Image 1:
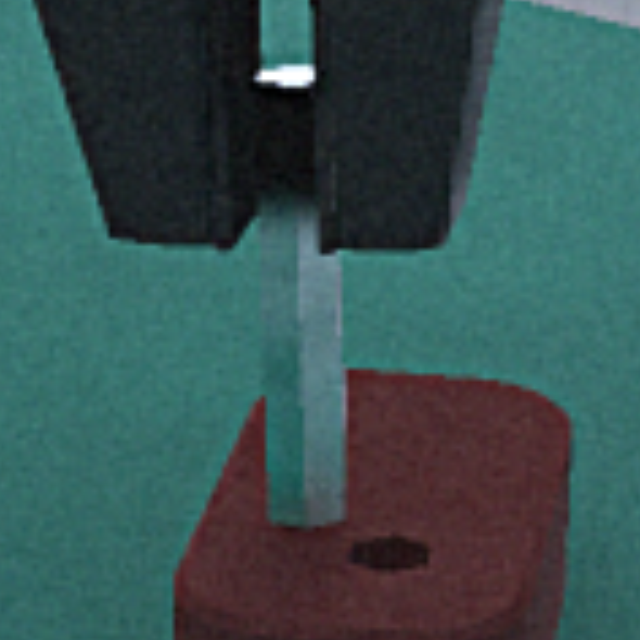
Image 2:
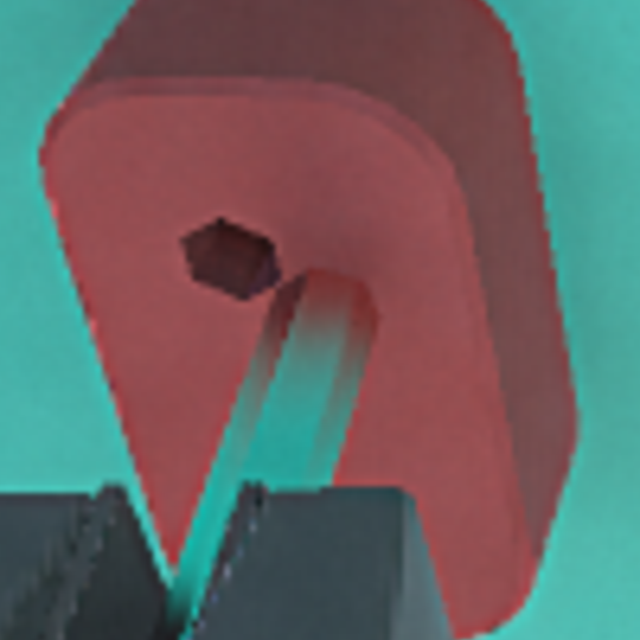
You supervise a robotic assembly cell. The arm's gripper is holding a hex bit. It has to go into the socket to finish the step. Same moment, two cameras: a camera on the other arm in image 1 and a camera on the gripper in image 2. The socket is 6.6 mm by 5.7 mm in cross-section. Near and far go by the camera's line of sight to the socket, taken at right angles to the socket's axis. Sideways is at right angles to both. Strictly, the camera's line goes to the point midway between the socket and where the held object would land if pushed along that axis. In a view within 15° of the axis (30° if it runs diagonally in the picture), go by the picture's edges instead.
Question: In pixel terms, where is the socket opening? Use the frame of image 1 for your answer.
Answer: (389, 553)

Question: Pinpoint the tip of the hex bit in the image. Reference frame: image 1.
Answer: (308, 518)

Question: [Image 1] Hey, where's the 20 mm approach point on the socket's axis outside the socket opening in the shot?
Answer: (395, 299)

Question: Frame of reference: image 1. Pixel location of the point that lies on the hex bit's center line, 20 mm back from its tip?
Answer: (300, 255)

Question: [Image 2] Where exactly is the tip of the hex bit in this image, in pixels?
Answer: (330, 299)

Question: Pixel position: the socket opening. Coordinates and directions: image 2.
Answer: (231, 260)

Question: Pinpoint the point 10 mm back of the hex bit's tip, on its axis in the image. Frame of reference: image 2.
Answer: (290, 421)

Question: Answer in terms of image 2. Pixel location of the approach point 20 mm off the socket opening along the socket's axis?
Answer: (105, 491)

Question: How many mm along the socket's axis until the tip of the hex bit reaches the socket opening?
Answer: 1.6 mm

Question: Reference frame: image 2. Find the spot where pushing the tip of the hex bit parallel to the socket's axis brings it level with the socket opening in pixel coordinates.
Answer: (338, 283)

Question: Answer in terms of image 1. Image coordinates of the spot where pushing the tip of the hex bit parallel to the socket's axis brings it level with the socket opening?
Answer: (308, 537)
